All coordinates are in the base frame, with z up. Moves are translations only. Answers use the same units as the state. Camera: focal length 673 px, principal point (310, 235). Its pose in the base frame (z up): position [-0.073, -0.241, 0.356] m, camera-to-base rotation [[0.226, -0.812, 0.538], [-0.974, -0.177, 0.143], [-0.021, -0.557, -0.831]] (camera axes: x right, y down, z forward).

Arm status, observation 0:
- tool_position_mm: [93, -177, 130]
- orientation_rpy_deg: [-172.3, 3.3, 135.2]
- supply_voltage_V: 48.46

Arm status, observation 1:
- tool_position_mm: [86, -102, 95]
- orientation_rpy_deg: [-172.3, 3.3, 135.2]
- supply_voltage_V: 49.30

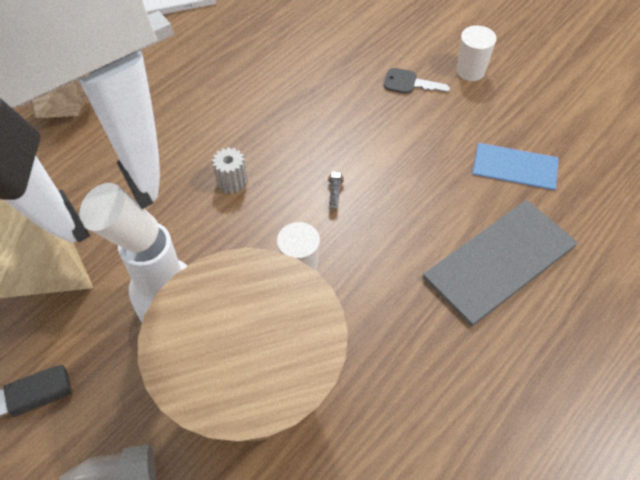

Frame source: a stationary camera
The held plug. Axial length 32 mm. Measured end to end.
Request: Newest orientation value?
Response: [-172.3, 3.3, 135.2]
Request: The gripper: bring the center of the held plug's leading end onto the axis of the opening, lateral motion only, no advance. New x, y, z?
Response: [86, -102, 95]
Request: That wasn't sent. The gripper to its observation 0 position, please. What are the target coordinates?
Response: [93, -177, 130]
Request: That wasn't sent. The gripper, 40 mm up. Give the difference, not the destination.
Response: [0, 0, 40]
